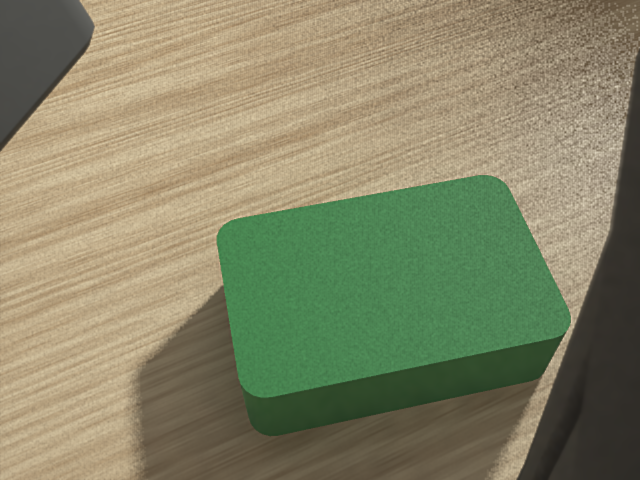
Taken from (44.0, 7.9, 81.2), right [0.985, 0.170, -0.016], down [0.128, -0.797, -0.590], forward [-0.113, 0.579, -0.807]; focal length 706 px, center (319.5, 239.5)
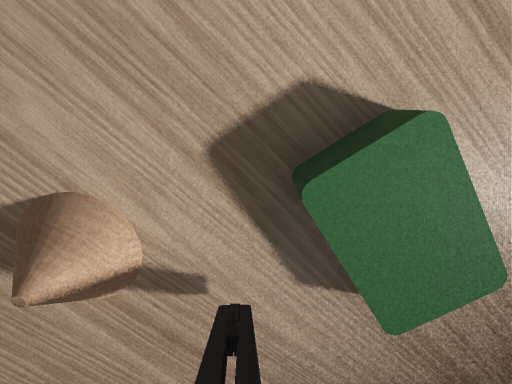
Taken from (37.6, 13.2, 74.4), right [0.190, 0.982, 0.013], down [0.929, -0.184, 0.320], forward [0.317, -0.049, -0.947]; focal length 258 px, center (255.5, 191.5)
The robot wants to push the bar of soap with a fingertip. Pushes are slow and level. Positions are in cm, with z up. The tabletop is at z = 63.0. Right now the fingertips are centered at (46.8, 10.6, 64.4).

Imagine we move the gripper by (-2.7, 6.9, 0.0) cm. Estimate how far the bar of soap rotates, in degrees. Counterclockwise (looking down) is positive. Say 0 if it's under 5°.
0

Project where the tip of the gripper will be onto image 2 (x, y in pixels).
(376, 237)

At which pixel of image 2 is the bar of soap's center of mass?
(394, 225)

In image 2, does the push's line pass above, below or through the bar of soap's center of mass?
Through it

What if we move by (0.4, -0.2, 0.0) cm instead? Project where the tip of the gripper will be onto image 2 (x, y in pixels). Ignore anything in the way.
(233, 319)

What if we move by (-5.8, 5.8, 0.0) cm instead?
(346, 176)
